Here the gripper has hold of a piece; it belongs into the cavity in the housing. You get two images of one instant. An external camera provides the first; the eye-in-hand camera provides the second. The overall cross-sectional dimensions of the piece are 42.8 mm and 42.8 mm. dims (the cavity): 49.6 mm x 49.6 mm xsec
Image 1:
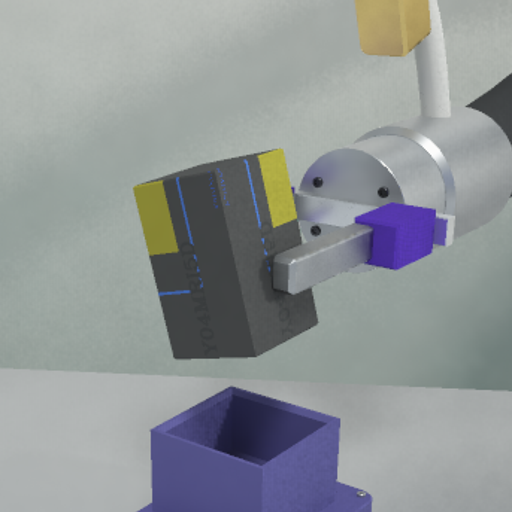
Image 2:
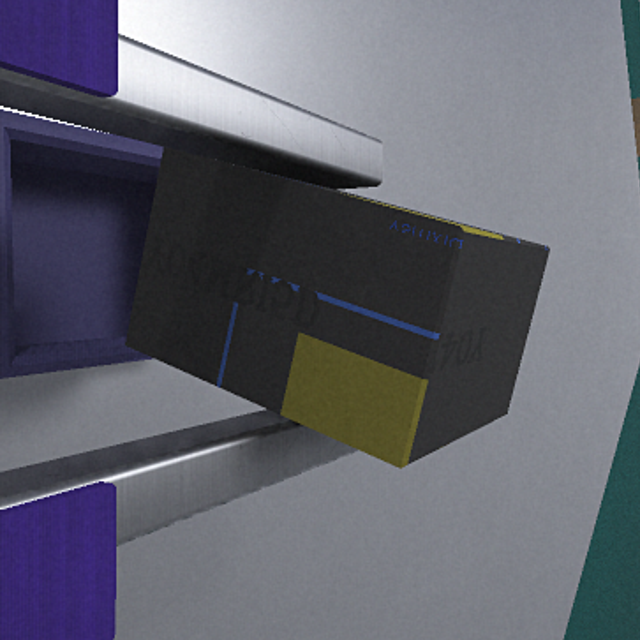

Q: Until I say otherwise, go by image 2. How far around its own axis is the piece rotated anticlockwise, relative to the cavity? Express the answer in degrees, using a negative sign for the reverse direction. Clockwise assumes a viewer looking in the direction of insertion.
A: -1

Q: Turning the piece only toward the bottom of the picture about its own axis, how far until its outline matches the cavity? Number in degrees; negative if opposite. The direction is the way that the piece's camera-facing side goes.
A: 1

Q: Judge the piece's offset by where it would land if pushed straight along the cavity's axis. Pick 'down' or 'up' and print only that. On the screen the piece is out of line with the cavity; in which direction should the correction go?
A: up

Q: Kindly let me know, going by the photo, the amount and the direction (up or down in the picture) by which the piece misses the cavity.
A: Down, 1 mm

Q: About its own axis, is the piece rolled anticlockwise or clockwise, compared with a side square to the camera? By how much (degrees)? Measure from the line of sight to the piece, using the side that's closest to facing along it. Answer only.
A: Anticlockwise, 13°

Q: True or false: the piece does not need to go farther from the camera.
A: False

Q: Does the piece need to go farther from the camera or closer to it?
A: Farther from the camera, by 1 mm.

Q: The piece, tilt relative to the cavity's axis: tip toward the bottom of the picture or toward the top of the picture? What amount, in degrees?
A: Up, 15°

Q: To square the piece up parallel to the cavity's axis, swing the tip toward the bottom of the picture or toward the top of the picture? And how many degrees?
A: Down, 15°

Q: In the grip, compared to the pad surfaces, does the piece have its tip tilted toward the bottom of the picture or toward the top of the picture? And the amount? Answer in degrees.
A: Up, 15°
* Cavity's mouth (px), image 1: (245, 424)
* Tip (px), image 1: (246, 342)
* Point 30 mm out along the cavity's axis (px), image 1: (246, 358)
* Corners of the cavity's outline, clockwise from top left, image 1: (162, 428), (232, 390), (328, 419), (260, 462)
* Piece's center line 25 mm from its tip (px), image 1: (233, 283)
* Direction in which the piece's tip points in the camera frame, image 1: [0.25, 0.94, 0.26]
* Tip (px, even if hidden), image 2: (233, 253)
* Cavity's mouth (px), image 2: (135, 253)
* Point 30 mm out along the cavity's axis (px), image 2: (217, 250)
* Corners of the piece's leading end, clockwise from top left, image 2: (164, 149), (314, 186), (283, 328), (127, 340)
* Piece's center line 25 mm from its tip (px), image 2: (312, 279)
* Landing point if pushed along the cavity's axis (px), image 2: (132, 256)
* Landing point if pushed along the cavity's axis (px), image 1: (245, 422)
